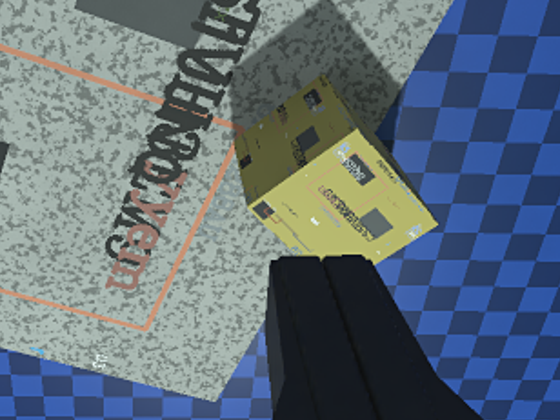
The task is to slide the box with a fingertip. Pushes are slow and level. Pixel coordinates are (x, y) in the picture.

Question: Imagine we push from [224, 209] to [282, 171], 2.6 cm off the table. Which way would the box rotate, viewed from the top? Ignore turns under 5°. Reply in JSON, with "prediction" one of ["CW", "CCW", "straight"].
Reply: {"prediction": "CW"}
